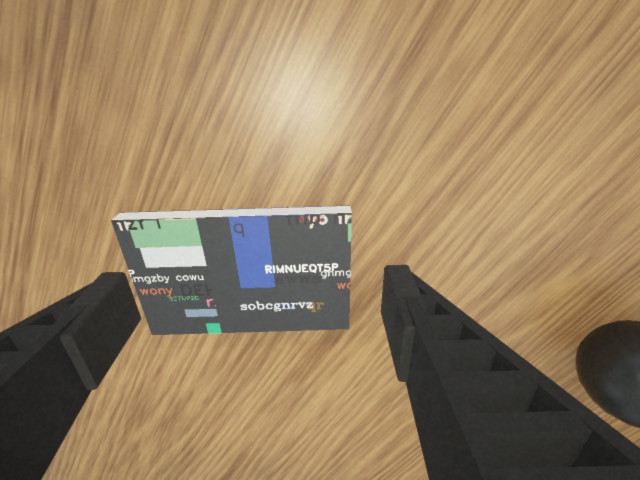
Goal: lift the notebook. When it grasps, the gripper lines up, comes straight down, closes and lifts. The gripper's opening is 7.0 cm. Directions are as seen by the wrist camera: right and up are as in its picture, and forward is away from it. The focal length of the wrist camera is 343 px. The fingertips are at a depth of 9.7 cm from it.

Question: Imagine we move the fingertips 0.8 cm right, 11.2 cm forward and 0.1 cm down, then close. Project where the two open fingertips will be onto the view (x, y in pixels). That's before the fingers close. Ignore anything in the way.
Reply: [246, 267] and [361, 264]

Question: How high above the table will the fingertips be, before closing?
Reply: 0.7 cm

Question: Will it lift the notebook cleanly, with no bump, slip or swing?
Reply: No.

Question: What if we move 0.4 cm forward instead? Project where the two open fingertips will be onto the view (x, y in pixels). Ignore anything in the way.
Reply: [142, 293] and [379, 287]

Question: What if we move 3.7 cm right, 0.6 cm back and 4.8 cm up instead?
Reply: [262, 119] and [524, 113]
